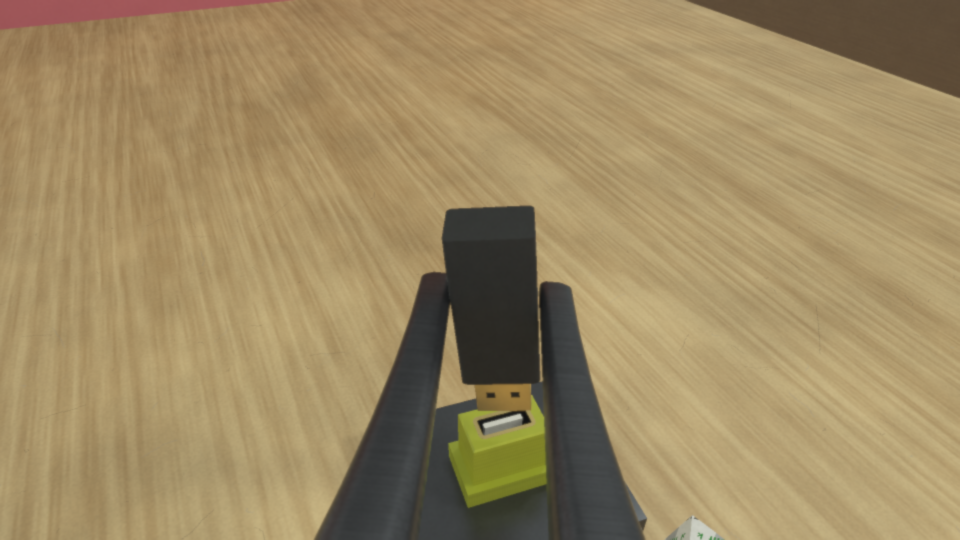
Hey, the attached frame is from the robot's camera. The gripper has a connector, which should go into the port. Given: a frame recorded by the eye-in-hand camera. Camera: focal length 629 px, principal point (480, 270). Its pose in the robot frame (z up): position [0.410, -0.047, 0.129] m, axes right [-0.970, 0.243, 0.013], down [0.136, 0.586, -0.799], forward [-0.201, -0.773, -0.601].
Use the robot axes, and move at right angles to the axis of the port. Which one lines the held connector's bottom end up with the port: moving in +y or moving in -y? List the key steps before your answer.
Move right ≈ 0.1 mm, along [-0.95, 0.31, 0.00]
Move away from the camera ≈ 2.9 mm, along [-0.31, -0.95, 0.00]
y: 0.1 × 0.31 + 2.9 × -0.95 = -2.7 mm
Answer: -y
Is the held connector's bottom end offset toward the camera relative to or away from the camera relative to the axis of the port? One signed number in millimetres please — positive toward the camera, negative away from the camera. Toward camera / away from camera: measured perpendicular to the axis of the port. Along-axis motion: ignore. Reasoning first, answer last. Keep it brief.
Tip at (504, 403), port at (504, 421)
Gap along the axis ≈ 9.7 mm
Pushed straight in, it lands at (503, 431)
Its miss has a component of 9.9 px toward the camera
Scale that way ≈ 3.38 px/mm
Offset = 9.9 / 3.38 = 2.9 mm
Answer: 2.9
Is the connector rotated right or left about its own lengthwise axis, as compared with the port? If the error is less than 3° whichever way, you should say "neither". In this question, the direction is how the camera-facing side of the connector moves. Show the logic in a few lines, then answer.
Across its tip, its midline runs from (478, 403) to (531, 403)
Matched to the port, that would run from (479, 411) to (529, 395)
So it's rolled about 22° left
Answer: Left
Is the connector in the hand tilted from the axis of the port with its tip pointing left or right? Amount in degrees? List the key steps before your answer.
Tip at (504, 403)
30 mm back along its center line: (496, 304)
If it were straight, that would be at (510, 300)
The difference has a component of 13.9 px left
At about 5.12 px/mm, that's 13.9 / 5.12 = 2.7 mm
Its top leans asin(2.7 / 30) = 5° that way, so its tip points right
Answer: 5° right
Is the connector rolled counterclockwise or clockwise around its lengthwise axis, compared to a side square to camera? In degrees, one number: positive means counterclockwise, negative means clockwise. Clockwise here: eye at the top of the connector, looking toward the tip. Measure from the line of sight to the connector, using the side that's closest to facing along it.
-5
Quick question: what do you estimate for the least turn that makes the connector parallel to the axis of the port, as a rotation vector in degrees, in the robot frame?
[1, -6, 0]
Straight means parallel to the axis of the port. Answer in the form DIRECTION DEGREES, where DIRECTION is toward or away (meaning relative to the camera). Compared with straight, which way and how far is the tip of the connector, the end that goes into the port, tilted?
away 2
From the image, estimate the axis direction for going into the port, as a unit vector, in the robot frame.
[0.00, 0.00, -1.00]
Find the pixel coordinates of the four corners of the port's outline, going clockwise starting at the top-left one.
(476, 420), (524, 407), (532, 422), (483, 436)
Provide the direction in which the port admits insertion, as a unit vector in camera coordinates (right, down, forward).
[-0.01, 0.80, 0.60]
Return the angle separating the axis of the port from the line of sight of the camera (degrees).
40
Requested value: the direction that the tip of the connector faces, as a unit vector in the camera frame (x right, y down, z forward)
[0.08, 0.78, 0.63]
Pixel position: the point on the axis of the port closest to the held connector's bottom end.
(505, 393)
